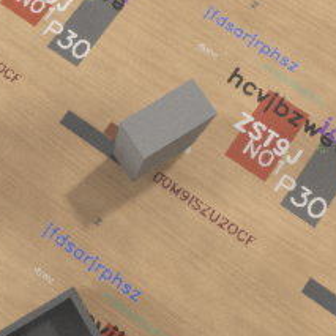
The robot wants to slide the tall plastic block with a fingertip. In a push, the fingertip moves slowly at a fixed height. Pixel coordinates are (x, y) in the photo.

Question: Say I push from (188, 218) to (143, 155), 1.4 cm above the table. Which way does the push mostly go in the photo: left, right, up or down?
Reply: up

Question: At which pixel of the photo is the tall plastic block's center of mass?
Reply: (159, 135)

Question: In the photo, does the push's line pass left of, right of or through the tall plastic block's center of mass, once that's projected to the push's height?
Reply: Left of it

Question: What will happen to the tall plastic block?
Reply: It slides, and turns clockwise by about 30° (seen from above).
